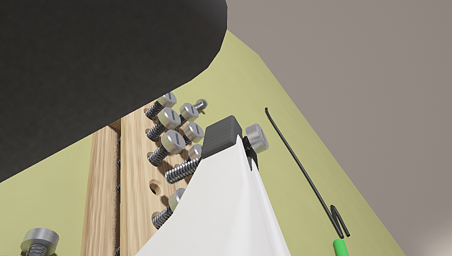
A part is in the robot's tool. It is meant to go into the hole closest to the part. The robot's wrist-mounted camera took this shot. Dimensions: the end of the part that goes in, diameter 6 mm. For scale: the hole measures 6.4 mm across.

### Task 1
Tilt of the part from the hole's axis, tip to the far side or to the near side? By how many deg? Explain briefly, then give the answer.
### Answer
If it were straight, the part would be seen about 56° from end-on
It's seen about 62° from end-on
Its back end leans 62 - 56 = 6° to the far side, so its tip points to the near side
So: Near side, 6 degrees

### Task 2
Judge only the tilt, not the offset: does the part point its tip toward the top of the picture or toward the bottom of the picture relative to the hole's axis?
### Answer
Up

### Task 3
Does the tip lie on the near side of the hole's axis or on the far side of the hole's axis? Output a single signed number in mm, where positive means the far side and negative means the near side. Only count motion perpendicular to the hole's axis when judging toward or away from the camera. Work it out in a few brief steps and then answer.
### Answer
Tip at (168, 178), hole at (157, 187)
Gap along the axis ≈ 10.0 mm
Pushed straight in, it lands at (153, 191)
Its miss has a component of 4.7 px to the near side
Scale that way ≈ 1.42 px/mm
Offset = 4.7 / 1.42 = 3.3 mm
So: -3.3
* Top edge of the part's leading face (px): (165, 172)
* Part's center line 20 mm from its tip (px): (209, 160)
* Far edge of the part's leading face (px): (171, 176)
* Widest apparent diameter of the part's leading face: 13 px
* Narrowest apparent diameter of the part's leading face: 6 px
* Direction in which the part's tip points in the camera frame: [-0.88, 0.42, 0.25]
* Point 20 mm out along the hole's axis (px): (187, 162)
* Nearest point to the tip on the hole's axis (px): (171, 175)
